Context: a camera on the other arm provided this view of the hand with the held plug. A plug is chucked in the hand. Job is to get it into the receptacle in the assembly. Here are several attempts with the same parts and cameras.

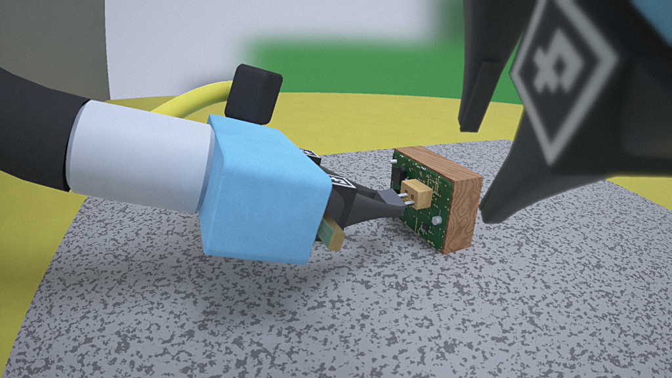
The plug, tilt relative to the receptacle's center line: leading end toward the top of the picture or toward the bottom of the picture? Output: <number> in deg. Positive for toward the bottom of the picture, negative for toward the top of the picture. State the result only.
-1
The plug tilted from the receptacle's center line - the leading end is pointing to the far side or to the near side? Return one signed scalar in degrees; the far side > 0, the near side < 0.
9

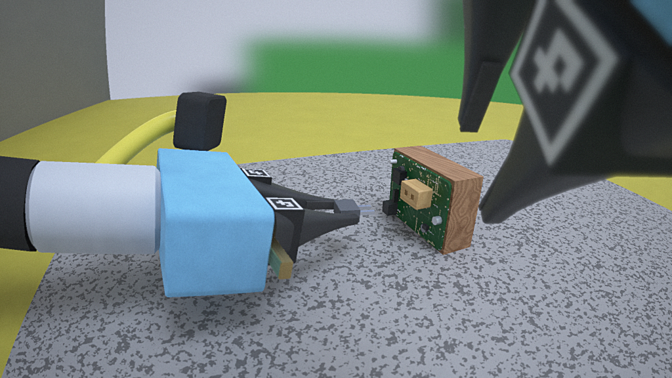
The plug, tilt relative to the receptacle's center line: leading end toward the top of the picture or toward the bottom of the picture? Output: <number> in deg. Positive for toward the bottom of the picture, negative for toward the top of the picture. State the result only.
7
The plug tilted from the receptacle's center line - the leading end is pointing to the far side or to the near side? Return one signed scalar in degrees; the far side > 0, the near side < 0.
-7

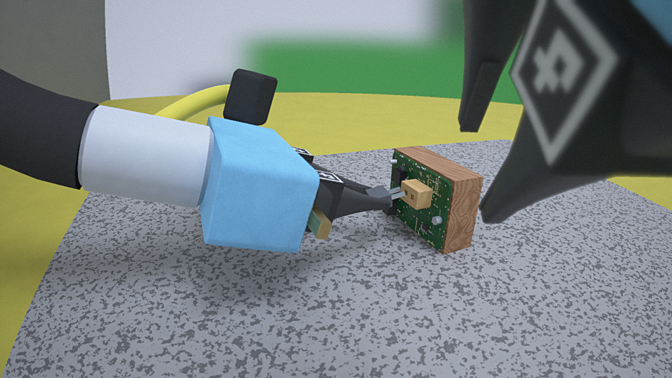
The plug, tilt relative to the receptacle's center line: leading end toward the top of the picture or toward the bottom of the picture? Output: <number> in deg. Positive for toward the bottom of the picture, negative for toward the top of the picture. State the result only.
-6
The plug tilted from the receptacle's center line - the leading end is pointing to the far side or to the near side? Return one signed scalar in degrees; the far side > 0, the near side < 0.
-14

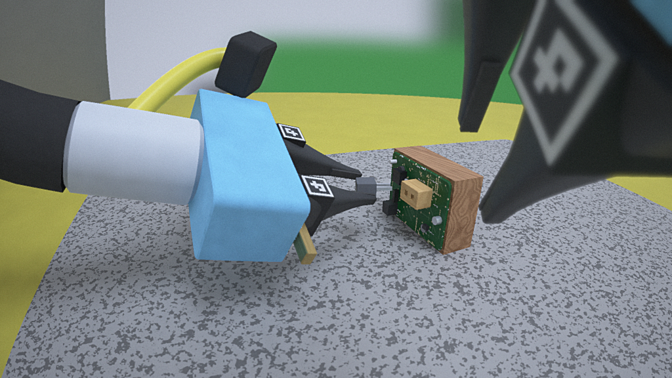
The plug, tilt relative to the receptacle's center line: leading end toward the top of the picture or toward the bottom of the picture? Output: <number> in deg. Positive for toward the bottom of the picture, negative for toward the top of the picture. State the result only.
9
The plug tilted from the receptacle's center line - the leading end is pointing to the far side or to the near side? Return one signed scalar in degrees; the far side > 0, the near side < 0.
-20

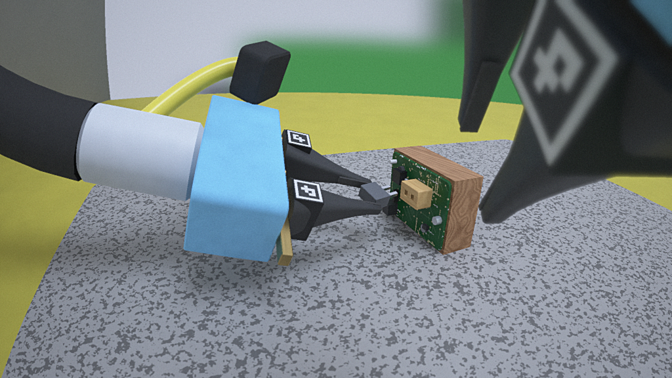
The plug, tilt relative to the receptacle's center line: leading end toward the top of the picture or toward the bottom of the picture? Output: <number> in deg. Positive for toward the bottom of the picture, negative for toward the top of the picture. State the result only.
-5
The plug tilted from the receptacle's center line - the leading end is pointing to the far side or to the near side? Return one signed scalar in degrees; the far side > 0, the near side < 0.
13
